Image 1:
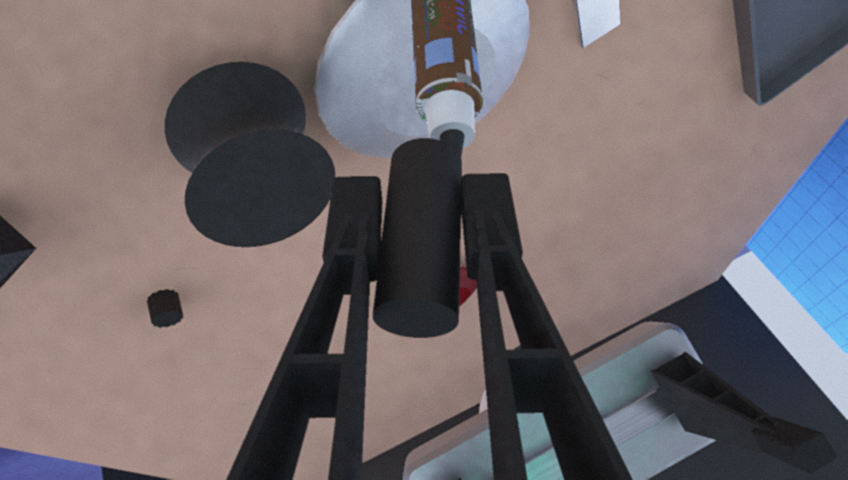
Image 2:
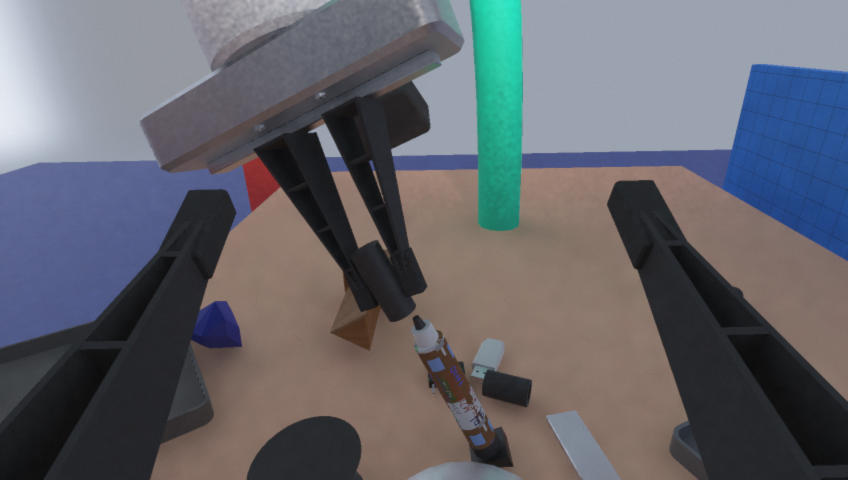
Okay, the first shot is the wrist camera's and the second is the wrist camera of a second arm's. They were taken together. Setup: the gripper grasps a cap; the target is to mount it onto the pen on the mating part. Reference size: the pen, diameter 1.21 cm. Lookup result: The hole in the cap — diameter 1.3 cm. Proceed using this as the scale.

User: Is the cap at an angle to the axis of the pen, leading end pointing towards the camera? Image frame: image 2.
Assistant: Yes
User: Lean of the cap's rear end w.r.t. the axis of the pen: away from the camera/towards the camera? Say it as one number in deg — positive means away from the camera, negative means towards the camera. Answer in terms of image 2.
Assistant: 9
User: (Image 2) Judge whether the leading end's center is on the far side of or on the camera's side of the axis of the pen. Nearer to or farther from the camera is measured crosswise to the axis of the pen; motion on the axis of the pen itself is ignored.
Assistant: Far side
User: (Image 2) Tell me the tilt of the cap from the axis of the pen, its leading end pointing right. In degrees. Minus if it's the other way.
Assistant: 2
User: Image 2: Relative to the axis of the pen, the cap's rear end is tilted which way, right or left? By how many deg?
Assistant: Left, 2°
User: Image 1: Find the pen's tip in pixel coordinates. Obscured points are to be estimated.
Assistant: (453, 157)
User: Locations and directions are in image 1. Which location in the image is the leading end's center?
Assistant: (426, 162)
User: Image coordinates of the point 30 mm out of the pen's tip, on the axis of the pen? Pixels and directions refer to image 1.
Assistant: (463, 275)
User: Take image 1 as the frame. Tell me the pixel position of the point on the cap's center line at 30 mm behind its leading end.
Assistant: (418, 276)
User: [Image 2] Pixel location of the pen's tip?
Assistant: (415, 317)
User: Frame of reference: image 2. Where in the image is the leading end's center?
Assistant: (402, 312)
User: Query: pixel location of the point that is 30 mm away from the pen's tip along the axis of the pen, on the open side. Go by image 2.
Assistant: (389, 269)
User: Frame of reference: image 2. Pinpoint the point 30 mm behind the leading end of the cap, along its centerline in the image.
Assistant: (373, 264)
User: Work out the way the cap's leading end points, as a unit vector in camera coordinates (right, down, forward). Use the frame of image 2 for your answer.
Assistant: [0.48, 0.85, 0.23]
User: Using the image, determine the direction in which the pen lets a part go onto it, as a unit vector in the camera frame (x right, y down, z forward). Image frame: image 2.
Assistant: [0.42, 0.83, 0.37]
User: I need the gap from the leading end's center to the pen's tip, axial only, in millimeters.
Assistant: 3 mm
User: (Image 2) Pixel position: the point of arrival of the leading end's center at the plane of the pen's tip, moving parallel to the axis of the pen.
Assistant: (405, 317)
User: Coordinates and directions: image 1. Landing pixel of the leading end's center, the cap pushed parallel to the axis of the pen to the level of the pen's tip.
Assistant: (425, 151)
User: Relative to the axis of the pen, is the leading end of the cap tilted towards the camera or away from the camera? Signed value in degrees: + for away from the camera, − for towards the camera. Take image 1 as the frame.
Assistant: 7
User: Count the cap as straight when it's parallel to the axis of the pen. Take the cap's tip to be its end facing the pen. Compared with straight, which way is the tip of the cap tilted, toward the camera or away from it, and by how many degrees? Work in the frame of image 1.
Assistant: Away from the camera, 7°
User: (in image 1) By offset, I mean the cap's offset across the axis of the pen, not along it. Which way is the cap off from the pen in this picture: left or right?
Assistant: left
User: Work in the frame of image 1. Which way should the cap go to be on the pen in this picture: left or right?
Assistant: right
